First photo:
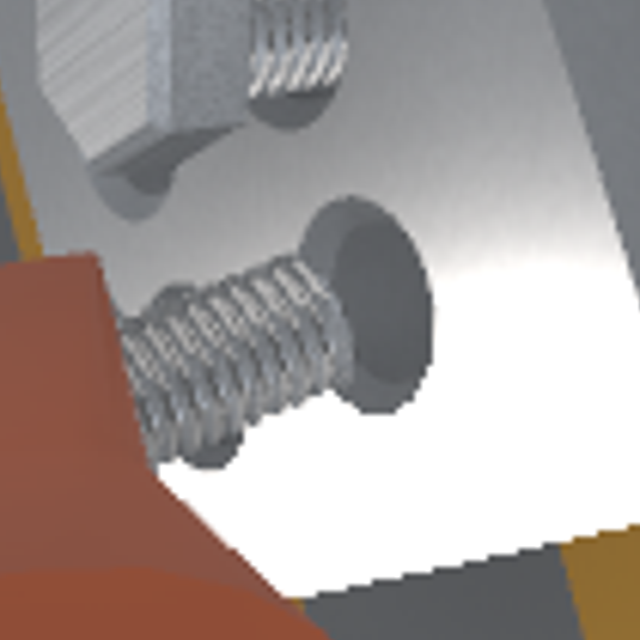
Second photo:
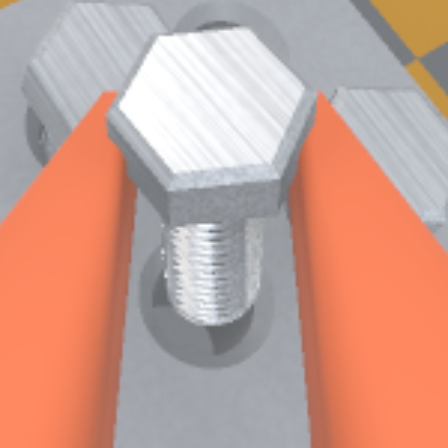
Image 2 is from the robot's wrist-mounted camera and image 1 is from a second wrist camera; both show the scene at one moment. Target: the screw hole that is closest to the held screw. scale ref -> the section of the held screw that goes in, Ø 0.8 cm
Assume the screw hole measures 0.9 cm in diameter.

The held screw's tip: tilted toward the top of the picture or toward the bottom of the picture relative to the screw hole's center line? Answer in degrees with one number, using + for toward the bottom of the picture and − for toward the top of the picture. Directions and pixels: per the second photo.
5

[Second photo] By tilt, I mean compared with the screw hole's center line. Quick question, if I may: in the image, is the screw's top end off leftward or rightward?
It is off 14° leftward.
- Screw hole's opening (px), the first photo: (362,307)
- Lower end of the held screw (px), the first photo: (317,319)
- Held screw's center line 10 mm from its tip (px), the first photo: (151,388)
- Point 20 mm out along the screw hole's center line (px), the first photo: (35,375)
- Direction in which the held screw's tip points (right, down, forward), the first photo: [0.90, -0.31, 0.31]
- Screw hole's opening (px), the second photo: (207,297)
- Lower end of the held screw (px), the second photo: (212,282)
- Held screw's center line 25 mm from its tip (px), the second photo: (212,115)
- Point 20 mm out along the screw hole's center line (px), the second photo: (275,201)
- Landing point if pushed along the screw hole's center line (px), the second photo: (204,294)
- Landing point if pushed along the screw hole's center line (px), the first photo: (358,310)
